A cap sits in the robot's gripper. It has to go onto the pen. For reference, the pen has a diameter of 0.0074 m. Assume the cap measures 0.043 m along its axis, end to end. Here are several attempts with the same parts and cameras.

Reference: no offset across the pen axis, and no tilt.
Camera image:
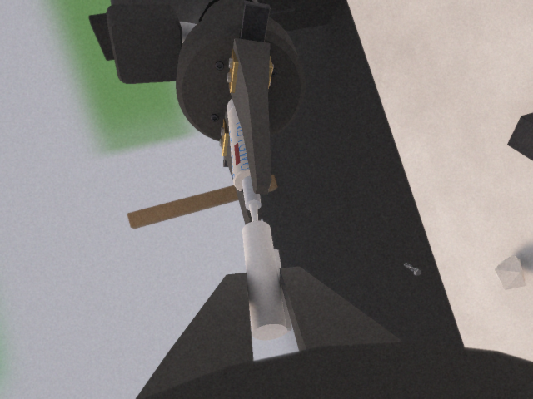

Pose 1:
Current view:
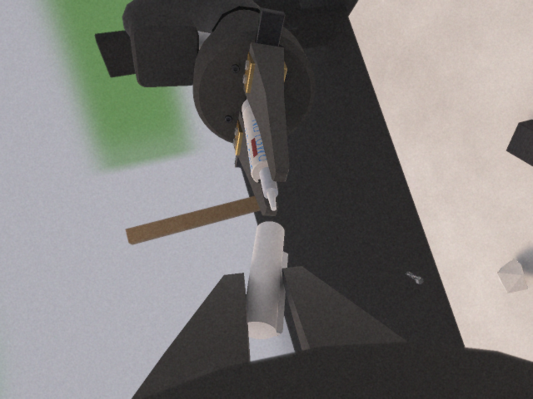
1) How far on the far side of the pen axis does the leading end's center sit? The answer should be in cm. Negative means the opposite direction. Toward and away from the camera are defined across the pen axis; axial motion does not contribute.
-0.1
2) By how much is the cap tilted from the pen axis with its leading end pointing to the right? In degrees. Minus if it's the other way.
12
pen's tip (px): (273, 208)
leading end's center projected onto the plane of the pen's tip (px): (266, 208)

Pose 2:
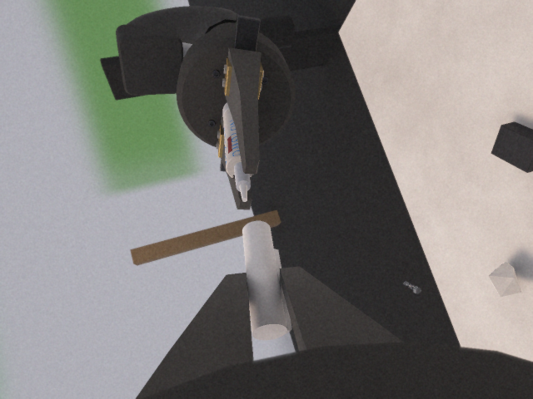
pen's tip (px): (244, 199)
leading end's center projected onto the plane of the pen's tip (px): (252, 199)

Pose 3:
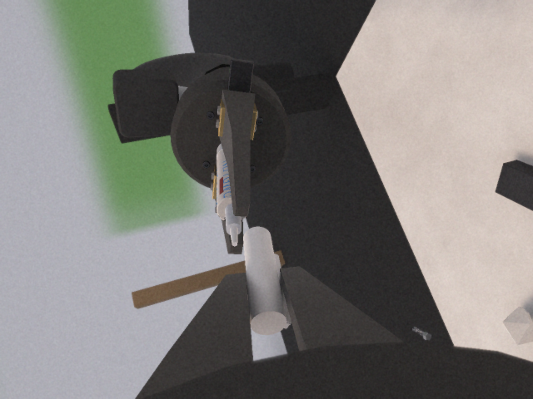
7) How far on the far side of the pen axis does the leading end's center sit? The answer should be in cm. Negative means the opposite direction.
-0.3
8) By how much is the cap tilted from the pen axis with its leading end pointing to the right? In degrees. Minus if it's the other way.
0
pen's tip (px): (234, 244)
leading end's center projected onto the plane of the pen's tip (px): (256, 236)

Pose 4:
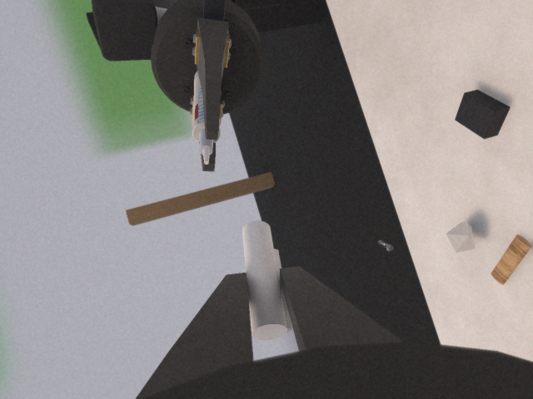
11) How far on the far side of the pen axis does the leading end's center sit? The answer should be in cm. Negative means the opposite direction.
-0.5
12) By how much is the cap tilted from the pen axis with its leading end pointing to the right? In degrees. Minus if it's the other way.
0
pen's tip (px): (206, 162)
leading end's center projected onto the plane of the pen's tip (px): (246, 152)

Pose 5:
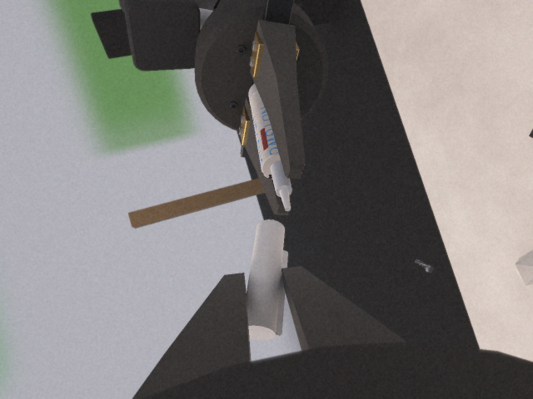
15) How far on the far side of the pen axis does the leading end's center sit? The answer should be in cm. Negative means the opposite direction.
0.8
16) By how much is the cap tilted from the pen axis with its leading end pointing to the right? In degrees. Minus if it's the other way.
13
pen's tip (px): (287, 209)
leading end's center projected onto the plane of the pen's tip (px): (270, 225)

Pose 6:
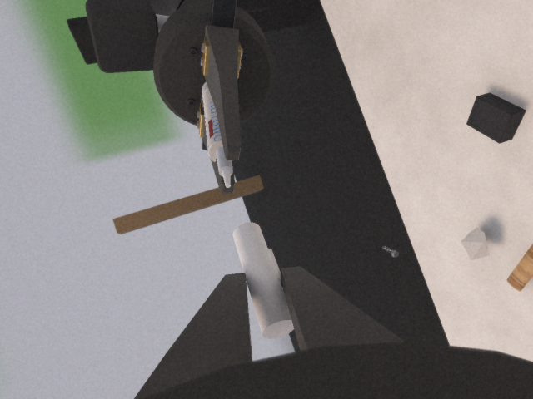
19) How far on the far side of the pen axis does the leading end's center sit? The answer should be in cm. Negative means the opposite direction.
0.0
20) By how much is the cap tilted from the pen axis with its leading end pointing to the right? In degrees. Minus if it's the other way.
-7
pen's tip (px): (228, 186)
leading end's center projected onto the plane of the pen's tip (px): (238, 184)

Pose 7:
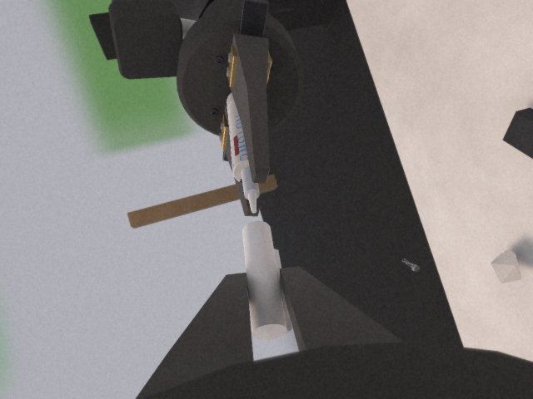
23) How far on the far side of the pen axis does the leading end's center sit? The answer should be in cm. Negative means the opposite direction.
0.0
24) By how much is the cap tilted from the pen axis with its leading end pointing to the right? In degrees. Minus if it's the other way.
0
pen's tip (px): (254, 211)
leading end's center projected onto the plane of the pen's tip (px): (254, 211)
